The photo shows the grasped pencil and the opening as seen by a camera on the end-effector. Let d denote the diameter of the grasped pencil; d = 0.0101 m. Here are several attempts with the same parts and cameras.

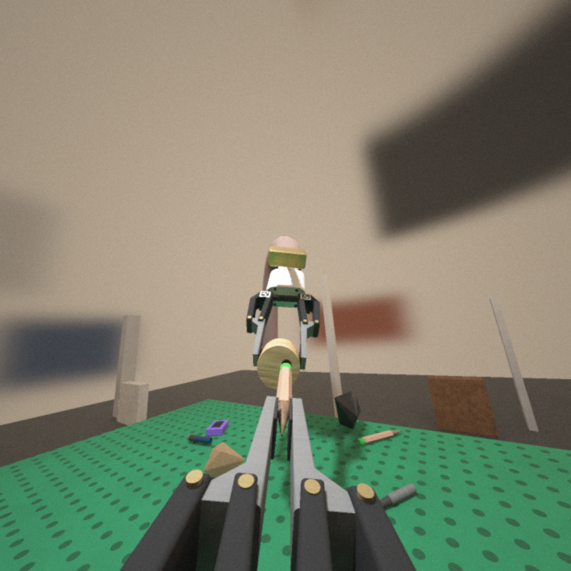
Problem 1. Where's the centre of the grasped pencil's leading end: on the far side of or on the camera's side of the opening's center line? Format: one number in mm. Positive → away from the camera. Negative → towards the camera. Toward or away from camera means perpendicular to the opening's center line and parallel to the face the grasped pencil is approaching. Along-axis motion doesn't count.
-6
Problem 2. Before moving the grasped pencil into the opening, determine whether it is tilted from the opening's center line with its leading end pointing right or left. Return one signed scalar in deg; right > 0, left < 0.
0
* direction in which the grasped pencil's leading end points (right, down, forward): [0.02, 0.03, 1.00]

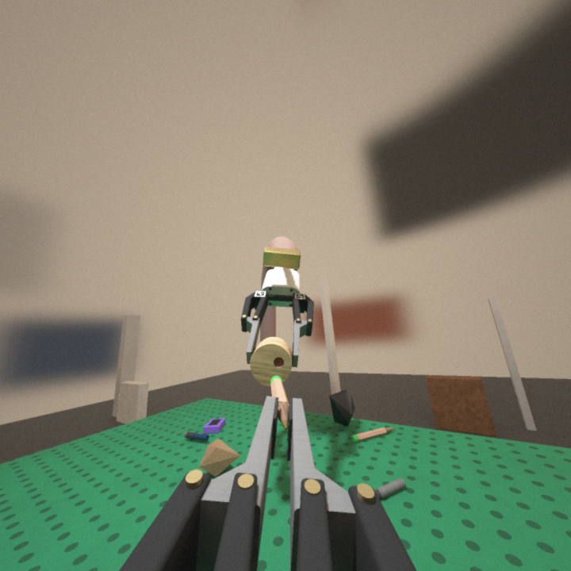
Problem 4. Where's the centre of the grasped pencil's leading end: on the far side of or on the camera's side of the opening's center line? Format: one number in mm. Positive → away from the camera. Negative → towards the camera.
6
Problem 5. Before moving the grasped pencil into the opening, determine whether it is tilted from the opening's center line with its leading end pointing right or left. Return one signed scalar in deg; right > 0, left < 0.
-5
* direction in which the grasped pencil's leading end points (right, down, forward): [-0.10, 0.19, 0.98]

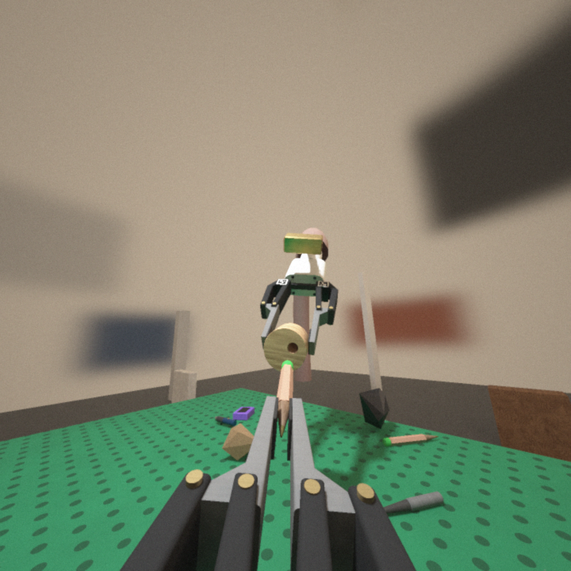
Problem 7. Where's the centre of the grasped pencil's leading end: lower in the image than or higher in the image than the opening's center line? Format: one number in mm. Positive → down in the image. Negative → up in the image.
10
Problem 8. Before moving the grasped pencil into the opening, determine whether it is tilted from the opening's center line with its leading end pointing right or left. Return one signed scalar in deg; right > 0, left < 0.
-9
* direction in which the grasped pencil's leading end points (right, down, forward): [0.04, 0.00, 1.00]

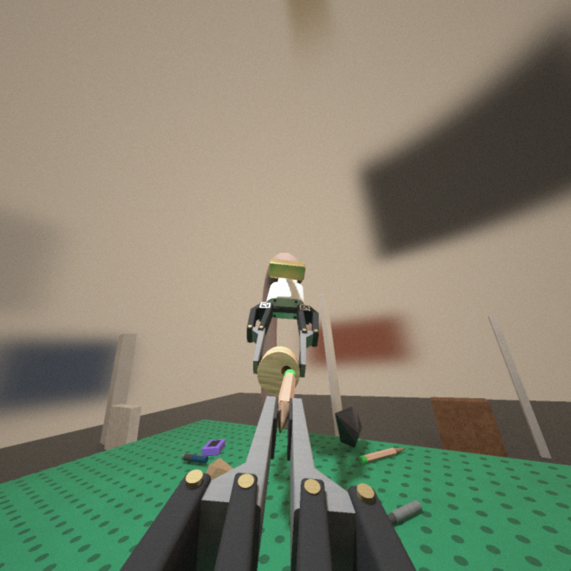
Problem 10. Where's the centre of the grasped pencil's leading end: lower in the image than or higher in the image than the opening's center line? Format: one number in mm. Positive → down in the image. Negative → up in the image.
-4
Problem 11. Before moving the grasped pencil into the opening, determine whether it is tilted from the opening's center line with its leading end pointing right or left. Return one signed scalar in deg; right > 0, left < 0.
3
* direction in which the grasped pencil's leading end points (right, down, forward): [0.08, 0.11, 0.99]
